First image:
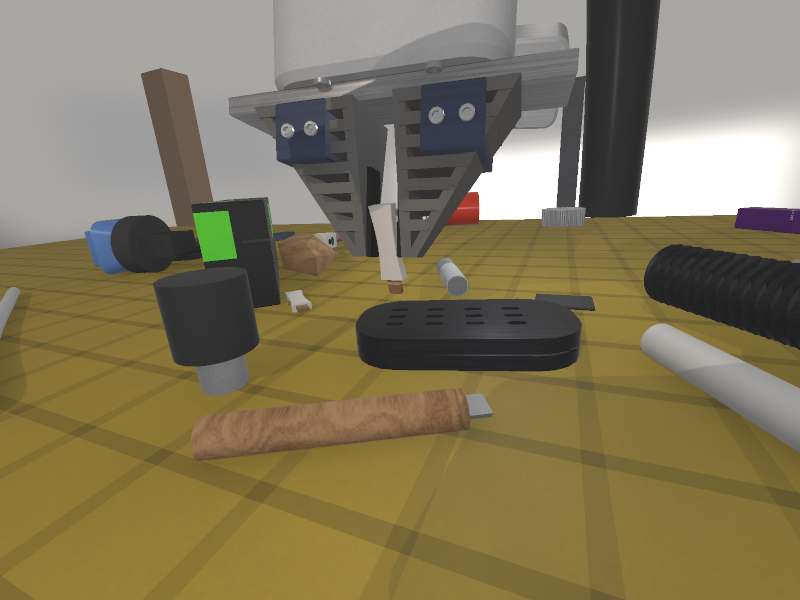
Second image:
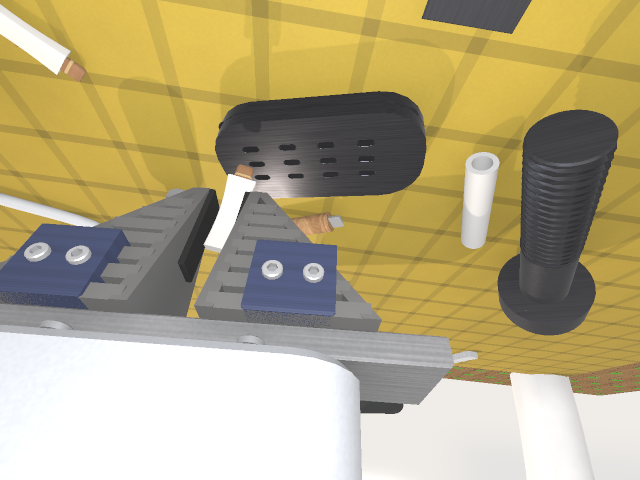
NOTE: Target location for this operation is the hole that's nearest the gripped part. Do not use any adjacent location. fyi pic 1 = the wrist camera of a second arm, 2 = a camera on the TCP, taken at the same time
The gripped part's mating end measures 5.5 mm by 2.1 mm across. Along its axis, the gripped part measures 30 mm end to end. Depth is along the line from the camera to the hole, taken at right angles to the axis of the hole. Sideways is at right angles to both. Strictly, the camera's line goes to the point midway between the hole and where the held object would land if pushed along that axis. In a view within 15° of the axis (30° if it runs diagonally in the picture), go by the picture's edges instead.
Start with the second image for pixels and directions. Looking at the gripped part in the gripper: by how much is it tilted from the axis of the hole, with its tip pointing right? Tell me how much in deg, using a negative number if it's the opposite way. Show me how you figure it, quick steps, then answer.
Tip at (246, 167)
20 mm back along its center line: (229, 220)
If it were straight, that would be at (232, 218)
The difference has a component of 2.9 px left
At about 3.51 px/mm, that's 2.9 / 3.51 = 0.8 mm
Its rear end leans asin(0.8 / 20) = 2° that way, so its tip points right
So: 2
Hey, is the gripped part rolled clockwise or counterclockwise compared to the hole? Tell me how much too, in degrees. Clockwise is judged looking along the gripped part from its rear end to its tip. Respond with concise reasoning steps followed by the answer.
Across its tip, its midline runs from (238, 165) to (253, 170)
Matched to the hole, that would run from (239, 167) to (252, 168)
So it's rolled about 26° clockwise
So: Clockwise, 26°
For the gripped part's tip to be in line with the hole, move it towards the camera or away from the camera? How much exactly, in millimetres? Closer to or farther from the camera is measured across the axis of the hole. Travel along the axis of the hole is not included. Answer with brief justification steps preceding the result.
The second image: tip at (246, 167), hole at (250, 149)
The first image: tip at (396, 292), hole at (400, 309)
Let g be the gap along the axis, d the offset away from the second image's camera, and s the offset to the right in the second image
s ≈ 0.1 mm
In the second image it looks 6.0 mm out along the axis: 0.72 g + 0.7 d = 6.0
In the first image it looks 6.0 mm out along the axis: 0.95 g - 0.26 d - 0.2 s = 6.0
Solving: g = 6.8 mm, d = 1.6 mm
So: Towards, 1.6 mm
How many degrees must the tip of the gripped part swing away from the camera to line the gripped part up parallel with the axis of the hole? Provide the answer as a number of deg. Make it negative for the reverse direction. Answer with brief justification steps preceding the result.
If it were straight, the gripped part would be seen about 49° from end-on
It's seen about 55° from end-on
Its rear end leans 55 - 49 = 6° away from the camera, so its tip points towards the camera
So: 6
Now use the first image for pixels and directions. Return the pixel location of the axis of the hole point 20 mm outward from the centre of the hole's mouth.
(396, 253)
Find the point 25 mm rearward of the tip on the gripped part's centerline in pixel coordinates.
(384, 220)
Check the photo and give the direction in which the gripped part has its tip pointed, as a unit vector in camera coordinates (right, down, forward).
[0.15, 0.92, 0.35]
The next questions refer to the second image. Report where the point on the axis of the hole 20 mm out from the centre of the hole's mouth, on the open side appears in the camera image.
(238, 196)
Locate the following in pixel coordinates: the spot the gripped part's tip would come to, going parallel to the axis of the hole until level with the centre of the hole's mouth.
(250, 153)
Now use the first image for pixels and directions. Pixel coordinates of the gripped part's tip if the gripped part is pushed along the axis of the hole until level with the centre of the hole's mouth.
(397, 311)
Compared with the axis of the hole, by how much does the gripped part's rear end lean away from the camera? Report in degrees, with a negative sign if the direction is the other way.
-3
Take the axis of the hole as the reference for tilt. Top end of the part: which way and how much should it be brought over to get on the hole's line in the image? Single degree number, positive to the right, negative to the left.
5°
